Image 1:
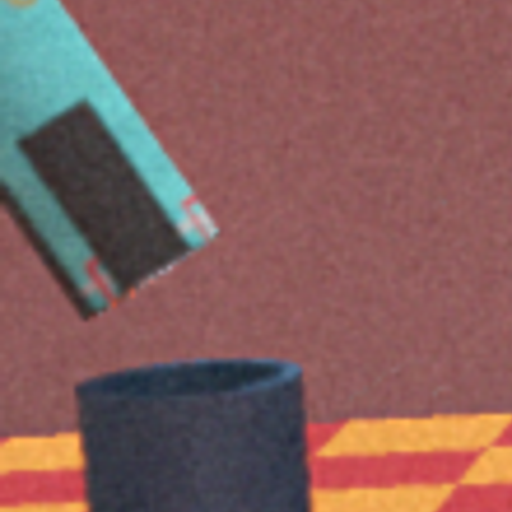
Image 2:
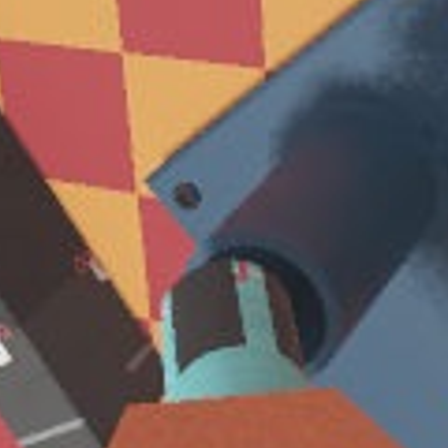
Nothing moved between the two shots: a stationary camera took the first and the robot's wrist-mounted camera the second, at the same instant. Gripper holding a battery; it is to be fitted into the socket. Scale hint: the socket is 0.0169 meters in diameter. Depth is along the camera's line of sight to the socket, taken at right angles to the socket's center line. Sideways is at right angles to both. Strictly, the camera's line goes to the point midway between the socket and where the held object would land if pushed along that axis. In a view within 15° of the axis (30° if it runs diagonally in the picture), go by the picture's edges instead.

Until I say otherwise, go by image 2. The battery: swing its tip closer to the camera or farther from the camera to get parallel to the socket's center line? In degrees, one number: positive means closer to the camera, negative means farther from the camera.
18

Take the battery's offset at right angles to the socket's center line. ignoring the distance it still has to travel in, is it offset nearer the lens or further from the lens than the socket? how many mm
nearer the lens, 5 mm

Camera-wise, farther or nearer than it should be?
Nearer

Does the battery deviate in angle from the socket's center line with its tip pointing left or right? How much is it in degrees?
25 deg left

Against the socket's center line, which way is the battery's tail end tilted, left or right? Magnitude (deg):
25 deg right
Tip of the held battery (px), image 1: (153, 279)
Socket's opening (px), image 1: (189, 378)
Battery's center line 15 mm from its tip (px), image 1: (56, 141)
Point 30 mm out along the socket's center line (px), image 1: (161, 54)
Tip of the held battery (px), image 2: (225, 315)
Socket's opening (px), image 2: (259, 310)
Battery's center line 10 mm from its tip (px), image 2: (233, 367)
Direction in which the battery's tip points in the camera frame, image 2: [-0.04, -0.61, 0.79]
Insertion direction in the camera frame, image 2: [0.47, -0.56, 0.68]
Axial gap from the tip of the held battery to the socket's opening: 10 mm
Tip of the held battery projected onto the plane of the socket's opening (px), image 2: (264, 270)
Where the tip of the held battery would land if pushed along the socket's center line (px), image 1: (163, 391)
